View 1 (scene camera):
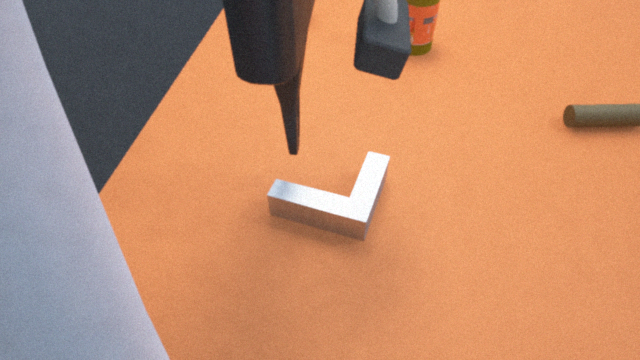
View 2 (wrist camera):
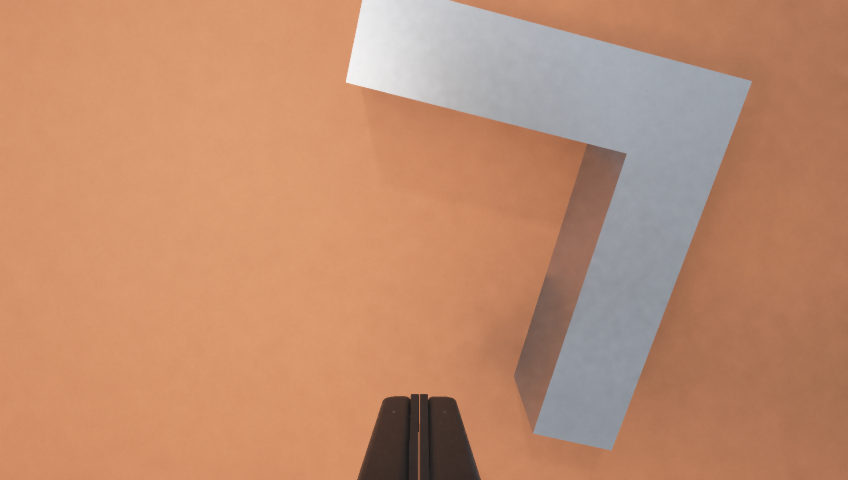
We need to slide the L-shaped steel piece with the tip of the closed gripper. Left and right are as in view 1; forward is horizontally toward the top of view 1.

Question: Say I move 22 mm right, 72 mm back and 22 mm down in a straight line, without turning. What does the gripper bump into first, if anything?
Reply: The L-shaped steel piece
